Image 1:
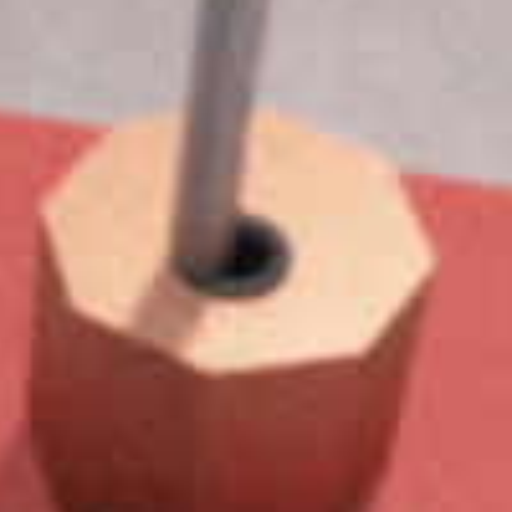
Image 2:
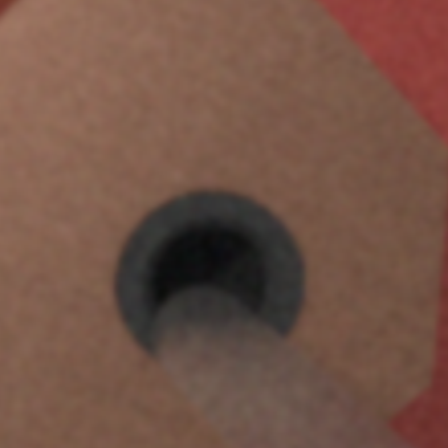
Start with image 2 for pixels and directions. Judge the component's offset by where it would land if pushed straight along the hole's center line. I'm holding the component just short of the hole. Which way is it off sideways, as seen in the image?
Left.
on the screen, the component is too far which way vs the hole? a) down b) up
a
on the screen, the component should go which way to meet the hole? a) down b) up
b
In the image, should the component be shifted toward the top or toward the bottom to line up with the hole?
Toward the top
